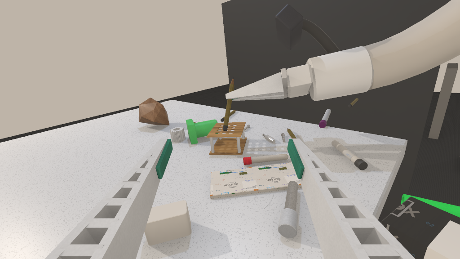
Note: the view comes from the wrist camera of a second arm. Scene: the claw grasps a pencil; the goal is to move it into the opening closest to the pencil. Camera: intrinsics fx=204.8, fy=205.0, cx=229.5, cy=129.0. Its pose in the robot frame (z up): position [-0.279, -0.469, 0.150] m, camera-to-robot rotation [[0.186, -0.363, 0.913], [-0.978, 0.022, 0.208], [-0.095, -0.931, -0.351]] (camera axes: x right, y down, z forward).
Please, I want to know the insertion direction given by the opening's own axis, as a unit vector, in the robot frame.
[0.00, 0.00, -1.00]
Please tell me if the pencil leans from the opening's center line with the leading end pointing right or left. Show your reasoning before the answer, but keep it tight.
Leading end at [224, 130]
50 mm back along its center line: [229, 100]
If it were straight, that would be at [221, 100]
The difference has a component of 8.6 px right
At about 0.64 px/mm, that's 8.6 / 0.64 = 13.4 mm
Its top leans asin(13.4 / 50) = 16° that way, so its leading end points left
Final answer: Left
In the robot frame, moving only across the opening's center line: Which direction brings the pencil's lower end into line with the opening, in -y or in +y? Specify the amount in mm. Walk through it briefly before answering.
Move right ≈ -1.2 mm, along [0.25, -0.97, 0.00]
Move away from the camera ≈ -1.1 mm, along [0.97, 0.25, 0.00]
y: -1.2 × -0.97 + -1.1 × 0.25 = 0.9 mm
Final answer: 0.9 mm +y
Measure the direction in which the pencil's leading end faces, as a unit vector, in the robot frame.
[-0.39, 0.17, -0.90]
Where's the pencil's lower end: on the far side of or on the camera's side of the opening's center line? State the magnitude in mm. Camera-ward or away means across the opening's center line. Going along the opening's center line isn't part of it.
Hard to tell from this view: somewhere between 9.0 mm to the camera's side and 10.0 mm to the far side. A closer look or another angle would help.
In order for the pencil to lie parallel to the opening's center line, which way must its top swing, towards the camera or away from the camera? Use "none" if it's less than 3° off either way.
Towards
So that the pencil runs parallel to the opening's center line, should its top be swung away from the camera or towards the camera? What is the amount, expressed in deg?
21° towards
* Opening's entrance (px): [224, 132]
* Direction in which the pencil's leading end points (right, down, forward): [-0.16, 0.99, -0.01]
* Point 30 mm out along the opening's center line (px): [222, 114]
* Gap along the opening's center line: 2.6 mm
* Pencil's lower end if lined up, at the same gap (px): [224, 131]
